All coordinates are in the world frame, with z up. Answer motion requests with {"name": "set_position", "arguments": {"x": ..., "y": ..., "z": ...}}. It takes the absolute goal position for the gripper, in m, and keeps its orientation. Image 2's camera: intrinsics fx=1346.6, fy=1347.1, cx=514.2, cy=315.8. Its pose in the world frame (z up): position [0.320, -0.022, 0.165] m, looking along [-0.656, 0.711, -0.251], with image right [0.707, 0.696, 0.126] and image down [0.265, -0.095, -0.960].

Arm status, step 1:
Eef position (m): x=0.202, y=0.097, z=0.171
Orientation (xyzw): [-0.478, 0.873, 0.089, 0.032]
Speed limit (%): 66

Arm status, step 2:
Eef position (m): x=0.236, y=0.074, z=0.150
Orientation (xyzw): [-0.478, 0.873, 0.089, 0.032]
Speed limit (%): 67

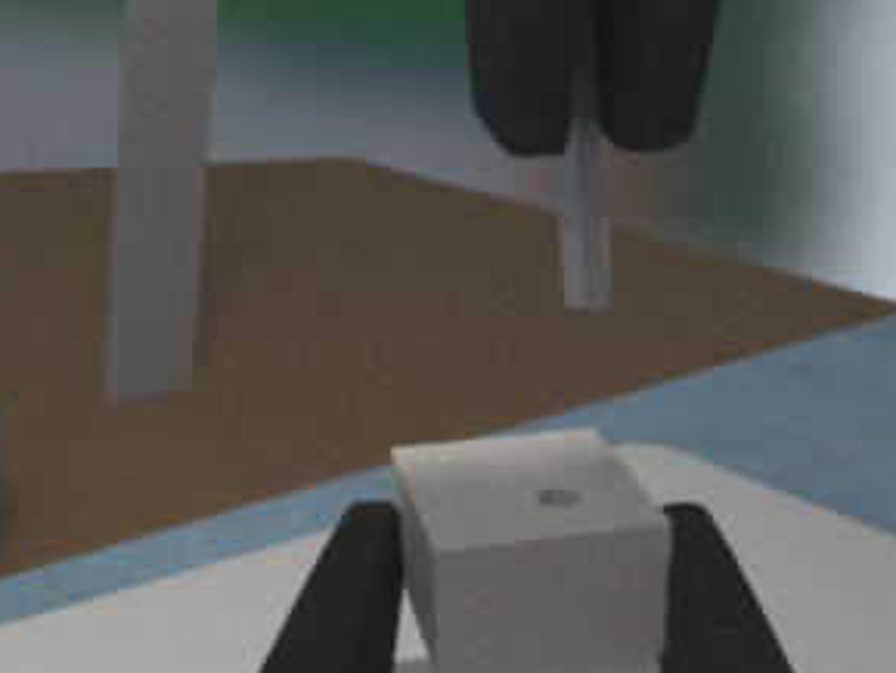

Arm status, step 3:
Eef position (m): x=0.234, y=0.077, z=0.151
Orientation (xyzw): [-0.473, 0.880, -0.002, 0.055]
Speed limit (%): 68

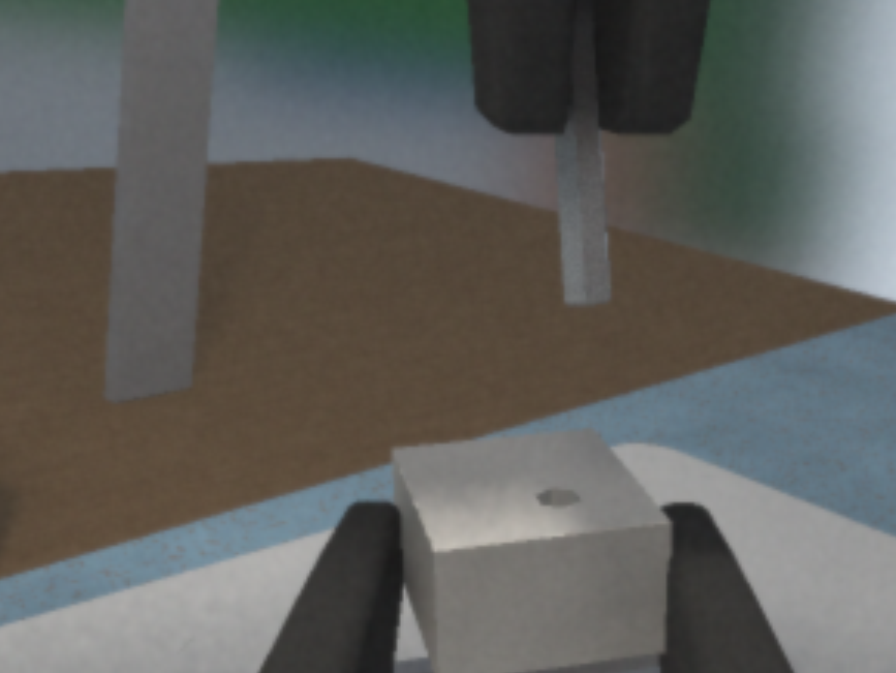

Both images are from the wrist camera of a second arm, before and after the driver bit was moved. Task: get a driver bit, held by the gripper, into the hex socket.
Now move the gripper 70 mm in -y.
{"name": "set_position", "arguments": {"x": 0.234, "y": 0.007, "z": 0.151}}
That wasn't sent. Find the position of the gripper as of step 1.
x=0.202, y=0.097, z=0.171
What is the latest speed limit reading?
68%
